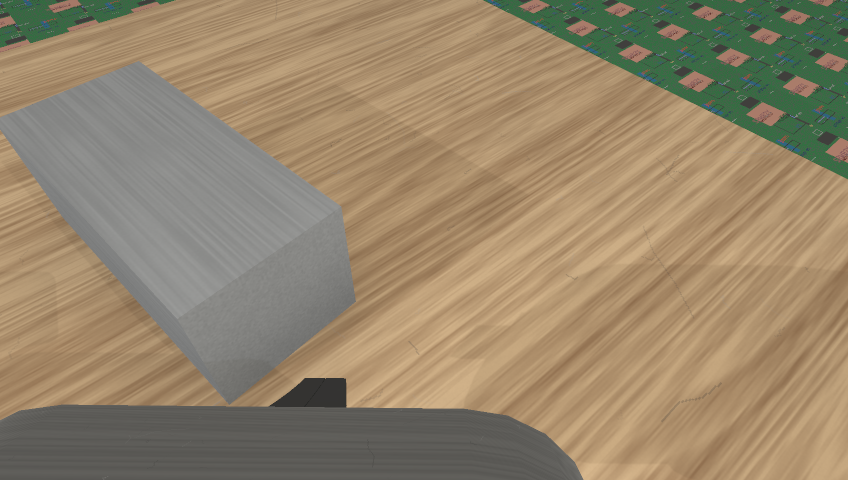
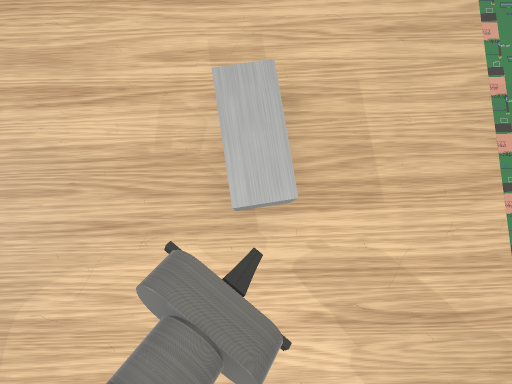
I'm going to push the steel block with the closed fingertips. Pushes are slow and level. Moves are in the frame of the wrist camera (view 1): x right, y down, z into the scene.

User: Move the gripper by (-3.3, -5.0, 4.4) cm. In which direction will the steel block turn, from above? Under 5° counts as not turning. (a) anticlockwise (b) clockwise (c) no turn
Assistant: a

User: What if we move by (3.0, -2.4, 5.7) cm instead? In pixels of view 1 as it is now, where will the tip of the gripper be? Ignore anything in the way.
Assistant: (438, 278)

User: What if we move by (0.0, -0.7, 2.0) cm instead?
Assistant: (338, 348)

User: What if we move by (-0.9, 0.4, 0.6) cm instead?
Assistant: (297, 399)

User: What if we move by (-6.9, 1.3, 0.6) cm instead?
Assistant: (73, 433)
